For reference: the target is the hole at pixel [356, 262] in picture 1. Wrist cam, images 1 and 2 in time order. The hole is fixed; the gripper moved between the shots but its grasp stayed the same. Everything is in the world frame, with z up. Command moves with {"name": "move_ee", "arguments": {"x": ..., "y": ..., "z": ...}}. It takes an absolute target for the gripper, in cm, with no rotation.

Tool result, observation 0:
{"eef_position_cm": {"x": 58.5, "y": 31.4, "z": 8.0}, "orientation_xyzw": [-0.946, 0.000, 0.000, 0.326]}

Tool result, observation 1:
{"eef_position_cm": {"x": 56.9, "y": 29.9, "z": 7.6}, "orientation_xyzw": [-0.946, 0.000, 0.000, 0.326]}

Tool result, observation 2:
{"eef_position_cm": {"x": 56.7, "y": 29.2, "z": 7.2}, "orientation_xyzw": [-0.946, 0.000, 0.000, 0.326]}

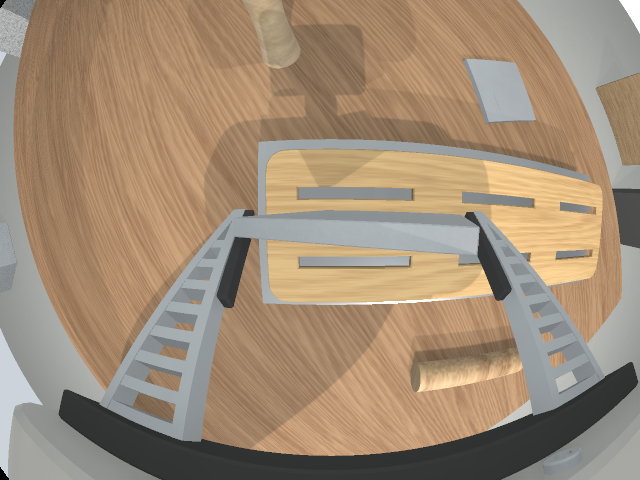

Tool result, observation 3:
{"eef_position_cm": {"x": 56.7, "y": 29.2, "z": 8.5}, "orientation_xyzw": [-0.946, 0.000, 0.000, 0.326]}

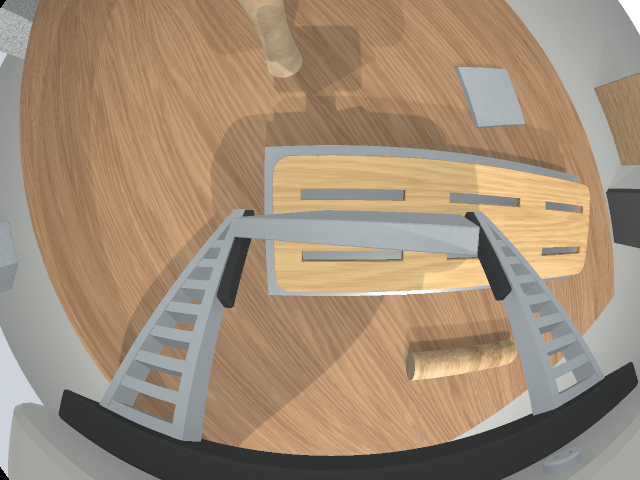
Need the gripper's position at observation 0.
{"x": 58.5, "y": 31.4, "z": 8.0}
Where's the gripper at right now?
{"x": 56.7, "y": 29.2, "z": 8.5}
